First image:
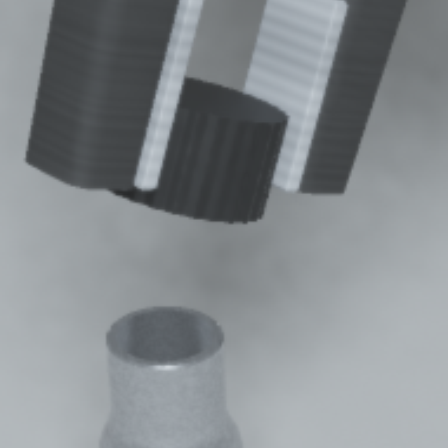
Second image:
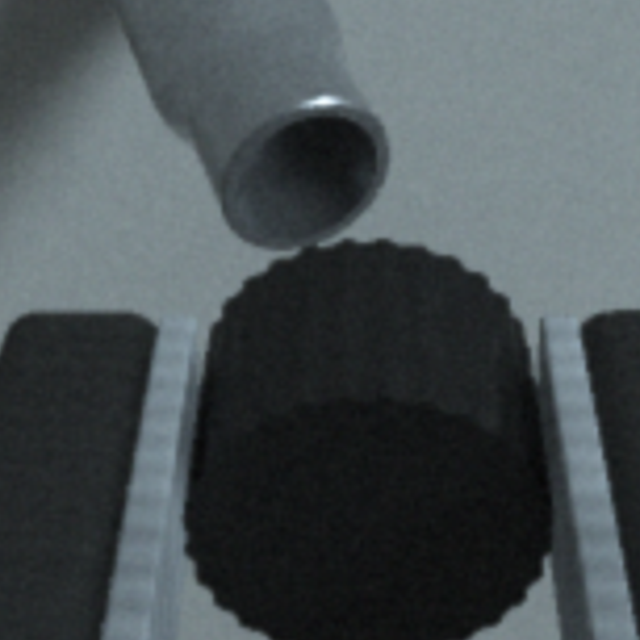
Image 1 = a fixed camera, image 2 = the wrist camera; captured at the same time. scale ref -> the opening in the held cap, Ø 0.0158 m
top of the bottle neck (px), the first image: [164, 335]
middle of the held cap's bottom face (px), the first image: [173, 192]
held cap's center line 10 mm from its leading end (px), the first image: [194, 108]
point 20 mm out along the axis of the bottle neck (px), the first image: [156, 183]
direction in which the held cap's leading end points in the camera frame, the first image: [-0.21, 0.96, 0.21]
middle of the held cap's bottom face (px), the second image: [367, 367]
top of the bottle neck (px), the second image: [308, 178]
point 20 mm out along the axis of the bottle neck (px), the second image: [414, 380]
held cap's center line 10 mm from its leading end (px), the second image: [368, 509]
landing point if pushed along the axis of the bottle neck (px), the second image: [278, 185]
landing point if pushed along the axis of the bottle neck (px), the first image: [180, 328]

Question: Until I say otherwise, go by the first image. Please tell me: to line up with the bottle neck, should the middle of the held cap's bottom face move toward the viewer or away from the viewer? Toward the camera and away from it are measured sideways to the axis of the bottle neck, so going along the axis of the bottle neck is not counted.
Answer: toward

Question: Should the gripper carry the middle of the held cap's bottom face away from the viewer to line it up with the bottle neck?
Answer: no

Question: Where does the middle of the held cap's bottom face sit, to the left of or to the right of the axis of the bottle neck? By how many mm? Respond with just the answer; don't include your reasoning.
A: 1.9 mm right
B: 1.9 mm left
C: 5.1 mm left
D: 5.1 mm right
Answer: A

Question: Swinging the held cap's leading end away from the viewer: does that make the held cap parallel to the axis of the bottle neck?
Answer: yes

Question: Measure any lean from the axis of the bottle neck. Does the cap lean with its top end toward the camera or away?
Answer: away
